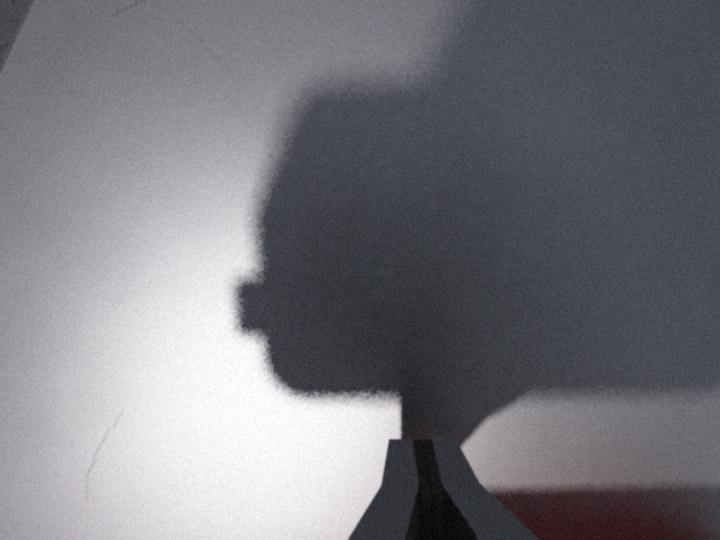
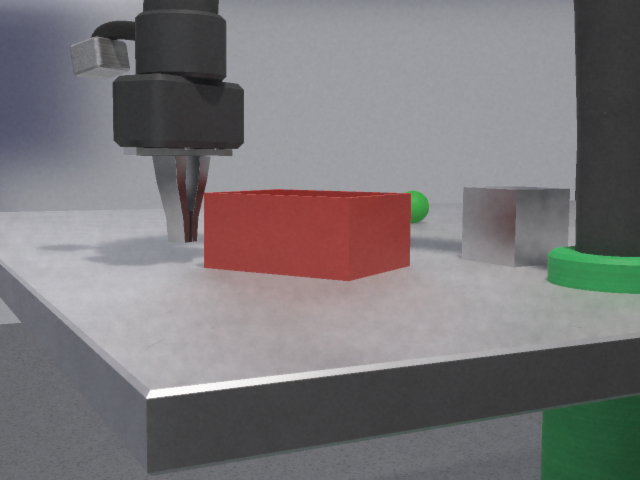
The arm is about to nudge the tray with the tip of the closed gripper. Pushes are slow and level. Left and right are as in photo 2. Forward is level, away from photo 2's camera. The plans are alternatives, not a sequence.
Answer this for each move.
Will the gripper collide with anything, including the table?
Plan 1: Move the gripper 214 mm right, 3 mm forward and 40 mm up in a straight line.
Yes.
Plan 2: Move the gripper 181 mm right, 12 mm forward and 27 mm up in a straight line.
Yes.
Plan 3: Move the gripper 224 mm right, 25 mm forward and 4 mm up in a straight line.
Yes.
